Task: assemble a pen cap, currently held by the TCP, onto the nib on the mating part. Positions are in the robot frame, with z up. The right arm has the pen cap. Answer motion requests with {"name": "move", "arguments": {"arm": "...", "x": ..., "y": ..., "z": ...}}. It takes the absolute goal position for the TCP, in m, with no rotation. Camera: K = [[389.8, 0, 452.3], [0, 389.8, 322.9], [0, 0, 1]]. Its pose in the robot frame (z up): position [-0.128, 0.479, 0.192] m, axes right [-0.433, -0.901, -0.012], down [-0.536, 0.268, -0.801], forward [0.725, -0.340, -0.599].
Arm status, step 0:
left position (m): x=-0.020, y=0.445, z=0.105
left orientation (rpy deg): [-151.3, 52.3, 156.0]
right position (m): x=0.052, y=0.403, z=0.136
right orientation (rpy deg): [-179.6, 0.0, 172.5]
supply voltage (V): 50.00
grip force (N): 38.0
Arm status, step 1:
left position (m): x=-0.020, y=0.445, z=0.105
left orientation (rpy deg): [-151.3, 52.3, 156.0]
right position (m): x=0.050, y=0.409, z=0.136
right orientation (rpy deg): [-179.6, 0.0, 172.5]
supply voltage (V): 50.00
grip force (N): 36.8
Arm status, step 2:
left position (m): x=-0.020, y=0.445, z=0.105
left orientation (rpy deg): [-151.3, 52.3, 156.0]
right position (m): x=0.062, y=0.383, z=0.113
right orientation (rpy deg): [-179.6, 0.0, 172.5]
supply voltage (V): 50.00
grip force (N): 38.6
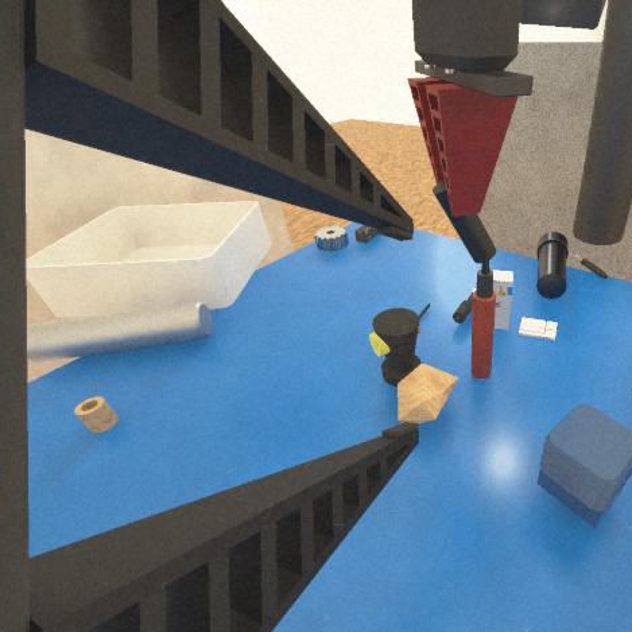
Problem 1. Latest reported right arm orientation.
[-179.6, 0.0, 172.5]
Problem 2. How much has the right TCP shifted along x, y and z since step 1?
x=0.012, y=-0.026, z=-0.023
